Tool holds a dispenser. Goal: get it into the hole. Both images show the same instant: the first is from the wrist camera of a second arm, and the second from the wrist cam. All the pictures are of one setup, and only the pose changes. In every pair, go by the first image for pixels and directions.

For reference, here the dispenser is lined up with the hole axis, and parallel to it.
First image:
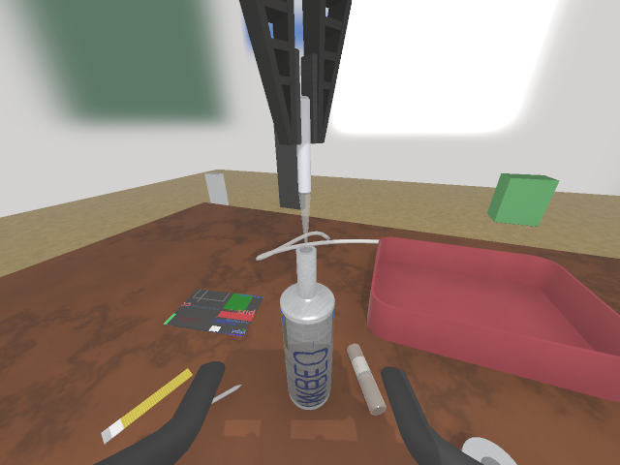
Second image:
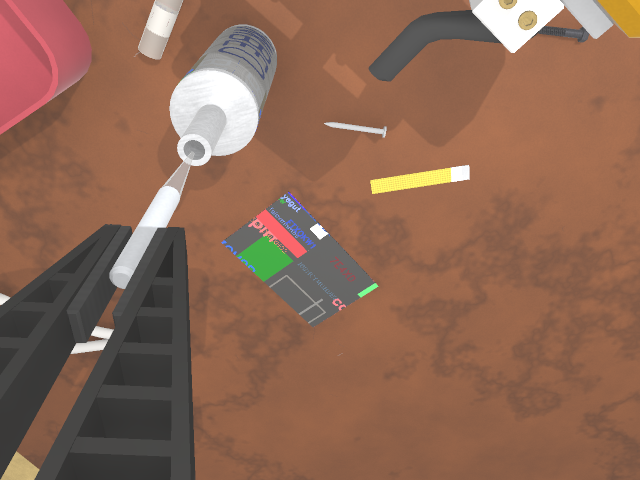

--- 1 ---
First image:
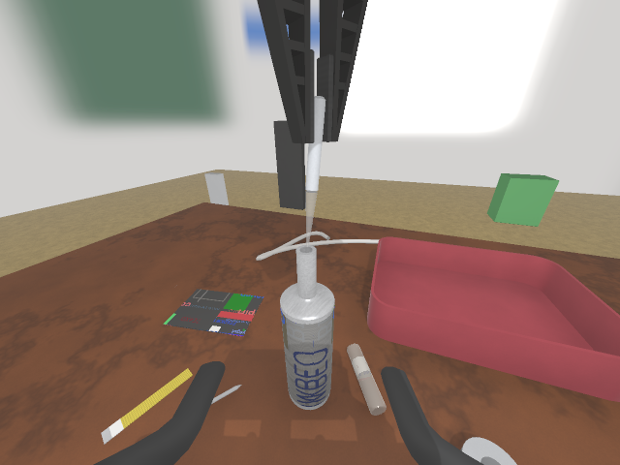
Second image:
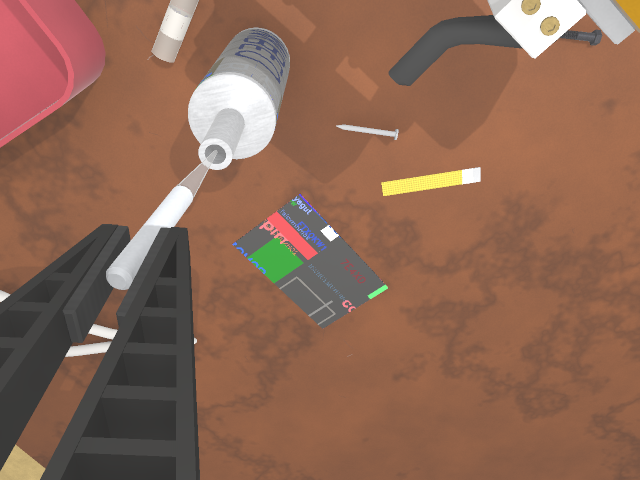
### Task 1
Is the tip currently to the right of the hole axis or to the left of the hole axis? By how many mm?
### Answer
0.6 mm right
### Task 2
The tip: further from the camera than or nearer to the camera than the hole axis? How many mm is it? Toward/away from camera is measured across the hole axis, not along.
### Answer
2.3 mm nearer
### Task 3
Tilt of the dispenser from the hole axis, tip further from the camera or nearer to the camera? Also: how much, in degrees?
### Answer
5° nearer
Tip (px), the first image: (307, 246)
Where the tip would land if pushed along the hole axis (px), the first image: (307, 251)

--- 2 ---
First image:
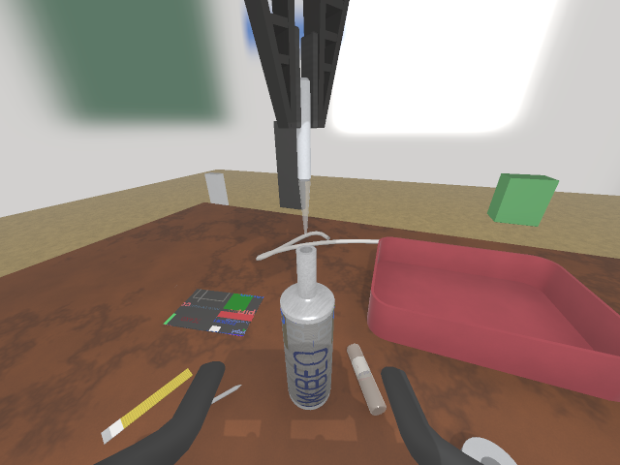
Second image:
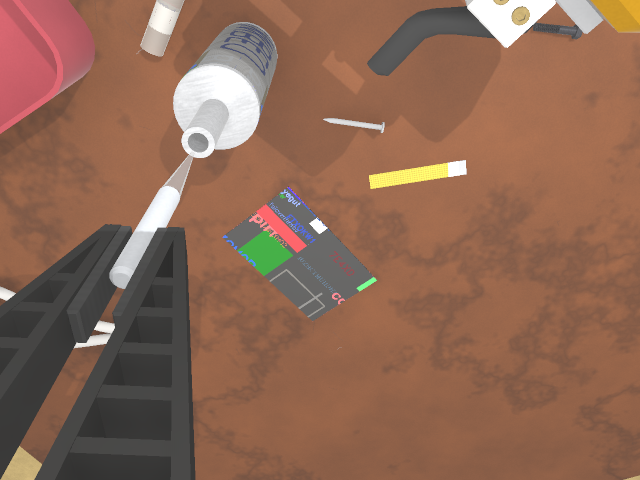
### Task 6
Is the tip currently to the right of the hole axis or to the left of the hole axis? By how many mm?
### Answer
0.1 mm left
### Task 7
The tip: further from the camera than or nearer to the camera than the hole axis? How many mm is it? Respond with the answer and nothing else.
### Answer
0.1 mm further
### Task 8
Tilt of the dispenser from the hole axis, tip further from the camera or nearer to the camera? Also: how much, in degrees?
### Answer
0°
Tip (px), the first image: (305, 235)
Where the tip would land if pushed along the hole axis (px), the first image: (306, 249)

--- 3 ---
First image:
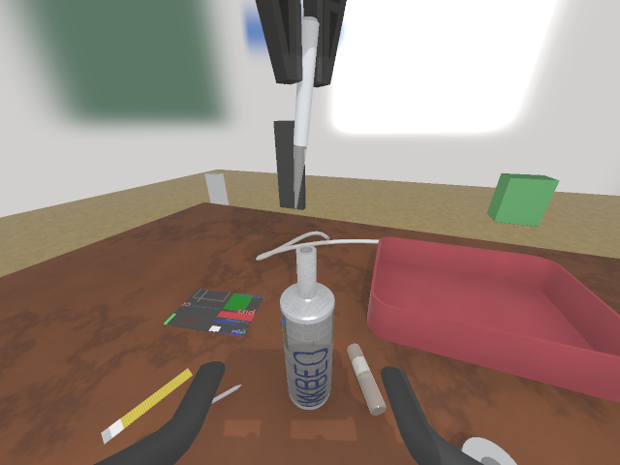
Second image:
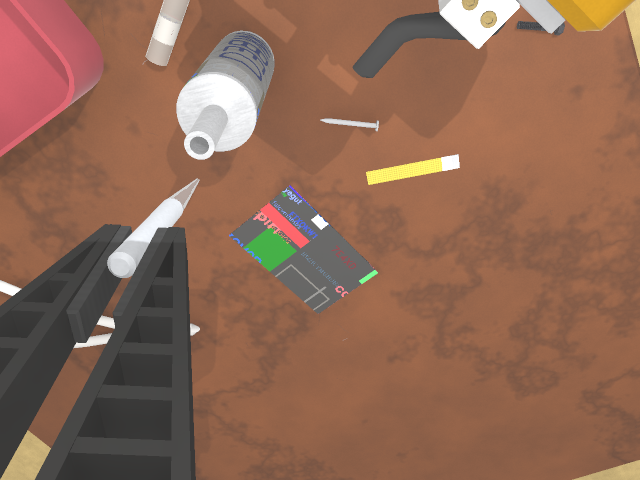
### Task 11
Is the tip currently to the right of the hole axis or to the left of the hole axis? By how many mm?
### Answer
4.6 mm left
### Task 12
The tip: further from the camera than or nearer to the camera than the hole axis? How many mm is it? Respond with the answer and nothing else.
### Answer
0.5 mm nearer
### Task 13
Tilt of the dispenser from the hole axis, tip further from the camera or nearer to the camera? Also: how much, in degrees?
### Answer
8° further
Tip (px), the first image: (295, 208)
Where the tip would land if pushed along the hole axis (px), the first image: (297, 250)

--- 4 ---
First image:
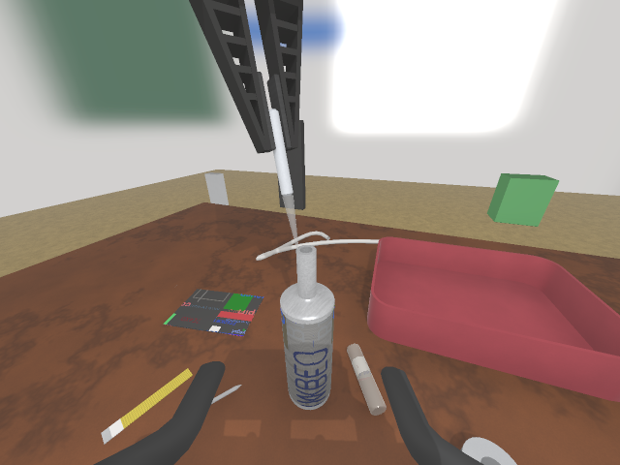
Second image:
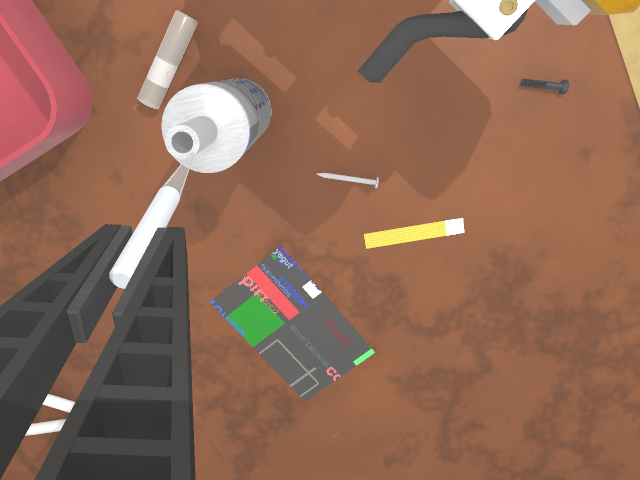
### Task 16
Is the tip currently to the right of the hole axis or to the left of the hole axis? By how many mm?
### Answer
4.4 mm left
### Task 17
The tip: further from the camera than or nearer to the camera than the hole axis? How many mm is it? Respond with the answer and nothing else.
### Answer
0.6 mm further
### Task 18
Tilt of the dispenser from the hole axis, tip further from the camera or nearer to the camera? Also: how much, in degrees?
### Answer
11° nearer
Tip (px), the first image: (297, 248)
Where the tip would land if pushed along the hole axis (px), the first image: (297, 249)
